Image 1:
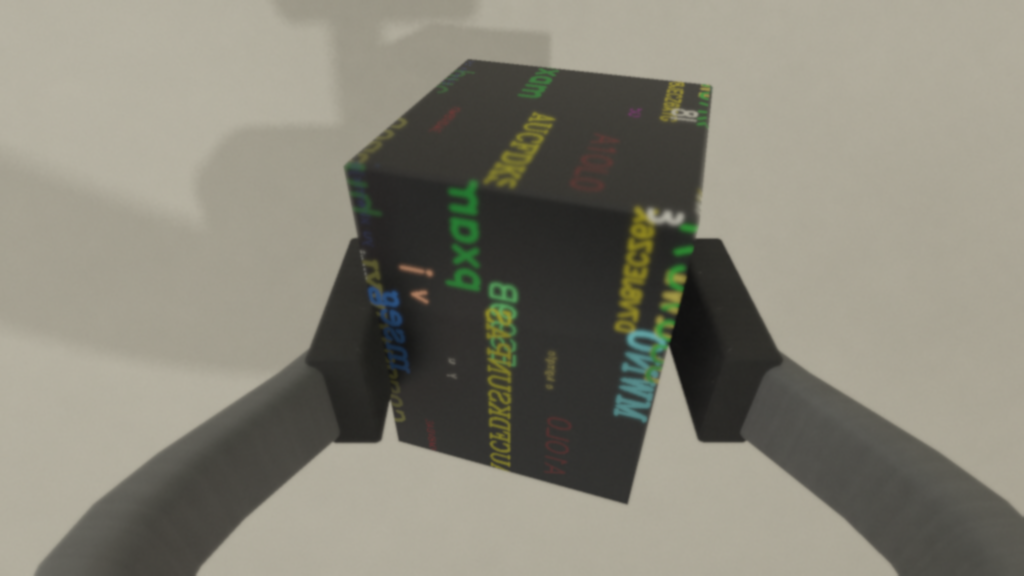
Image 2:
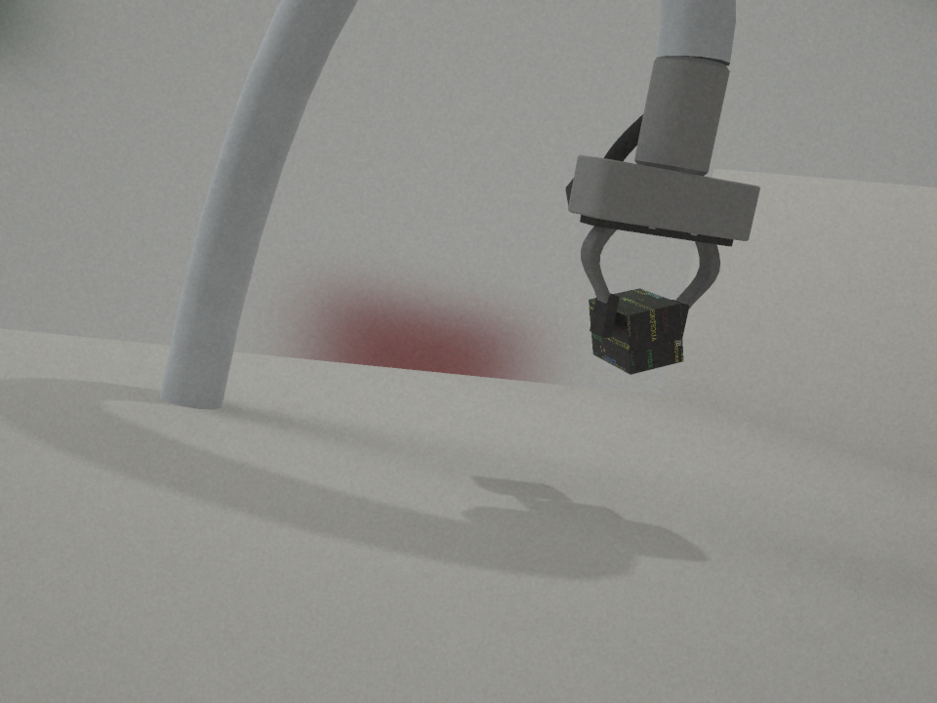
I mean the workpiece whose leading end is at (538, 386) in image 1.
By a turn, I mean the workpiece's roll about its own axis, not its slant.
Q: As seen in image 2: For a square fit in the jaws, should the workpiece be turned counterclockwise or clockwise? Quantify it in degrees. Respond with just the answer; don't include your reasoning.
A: 18 degrees clockwise
